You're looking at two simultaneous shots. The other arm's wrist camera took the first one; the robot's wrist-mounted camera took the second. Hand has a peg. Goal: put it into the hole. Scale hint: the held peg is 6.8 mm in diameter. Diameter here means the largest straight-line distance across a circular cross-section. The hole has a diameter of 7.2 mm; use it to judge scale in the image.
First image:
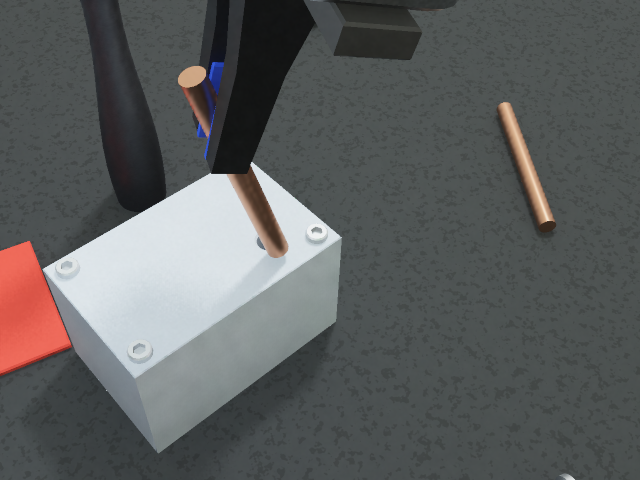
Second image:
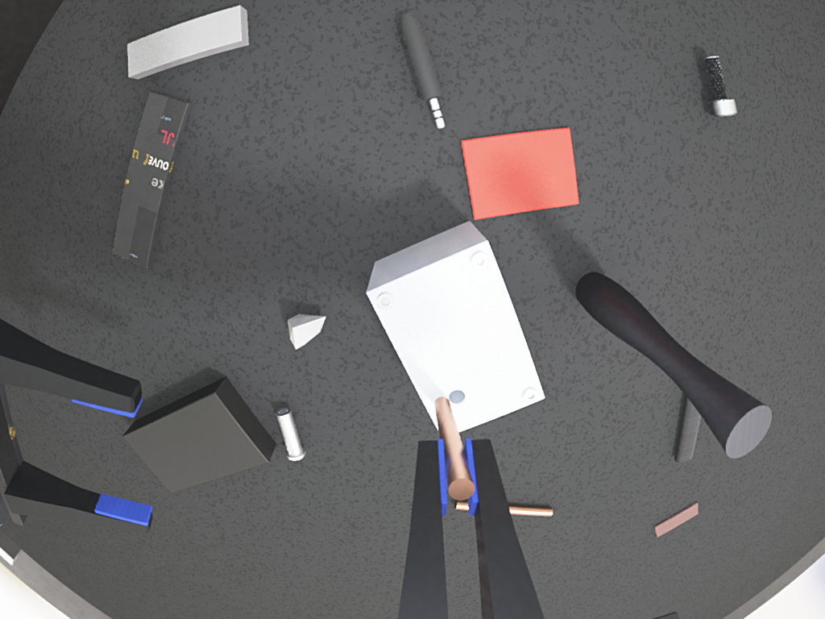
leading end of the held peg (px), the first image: (277, 248)
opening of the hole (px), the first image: (268, 239)
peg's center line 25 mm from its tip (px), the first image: (252, 198)
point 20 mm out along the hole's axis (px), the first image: (266, 194)
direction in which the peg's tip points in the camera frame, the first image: [0.23, 0.56, 0.80]
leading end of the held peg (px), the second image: (442, 404)
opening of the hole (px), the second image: (456, 397)
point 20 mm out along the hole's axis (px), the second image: (462, 426)
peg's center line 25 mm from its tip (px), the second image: (447, 426)
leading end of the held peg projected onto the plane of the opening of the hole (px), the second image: (441, 400)
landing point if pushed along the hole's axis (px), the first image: (278, 254)
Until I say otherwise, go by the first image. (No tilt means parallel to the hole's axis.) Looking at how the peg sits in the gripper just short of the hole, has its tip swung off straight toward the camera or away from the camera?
Its tip has swung 4° away from the camera.
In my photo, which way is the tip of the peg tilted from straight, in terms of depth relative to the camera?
Away from the camera
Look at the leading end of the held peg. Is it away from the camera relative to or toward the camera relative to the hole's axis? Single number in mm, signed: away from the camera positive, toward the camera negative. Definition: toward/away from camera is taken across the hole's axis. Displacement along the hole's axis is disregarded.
-6
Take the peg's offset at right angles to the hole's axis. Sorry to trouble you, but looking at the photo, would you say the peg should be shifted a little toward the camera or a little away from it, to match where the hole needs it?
away
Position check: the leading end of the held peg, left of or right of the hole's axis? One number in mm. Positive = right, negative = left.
3
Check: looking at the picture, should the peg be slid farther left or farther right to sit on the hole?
Farther left
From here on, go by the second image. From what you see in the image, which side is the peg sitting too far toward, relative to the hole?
The left
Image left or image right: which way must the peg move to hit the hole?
Image right
